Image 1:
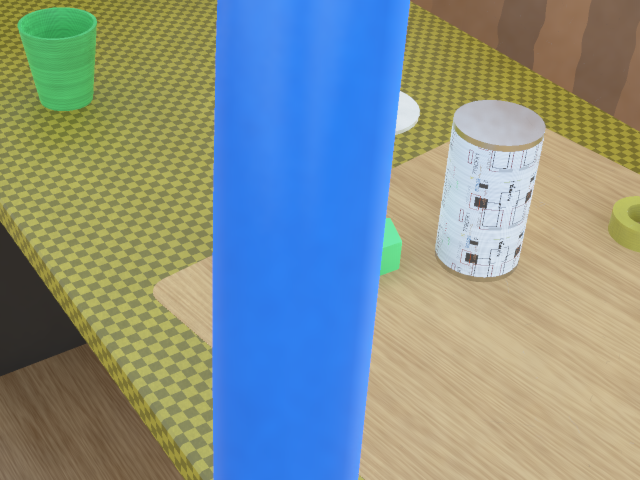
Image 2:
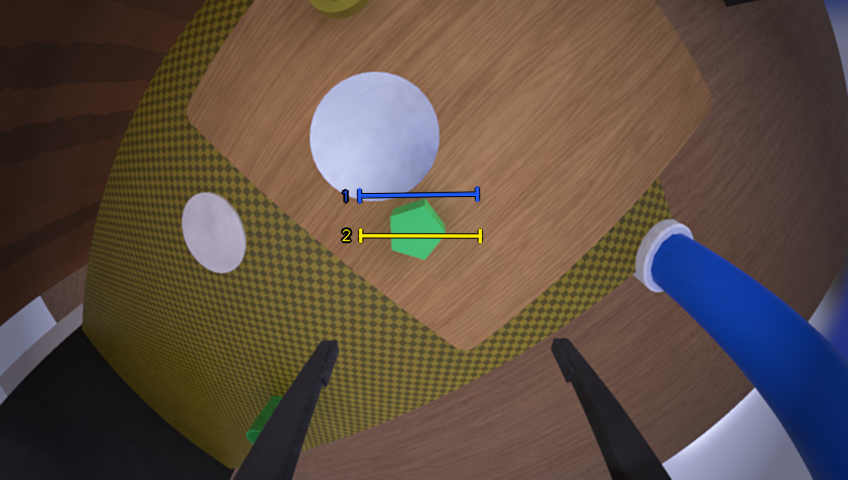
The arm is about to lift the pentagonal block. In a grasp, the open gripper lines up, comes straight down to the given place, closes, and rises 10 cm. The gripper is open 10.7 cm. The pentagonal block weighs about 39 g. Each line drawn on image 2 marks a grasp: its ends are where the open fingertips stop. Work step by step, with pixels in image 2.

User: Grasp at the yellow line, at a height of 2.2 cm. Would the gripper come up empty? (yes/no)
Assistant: Open fingertips: [360, 235] and [480, 236]
Way in: clear.
The fingers overlap it by 0.5 cm from their tips.
Width at the pads: 4.6 cm
Once gripped, the pads press on it about 20° from head-on.
Weight: about 39 g
Center of mass: [415, 228], 0.4 cm horizontally from the middle of where it's gripped
The pads can hold that.
Answer: no
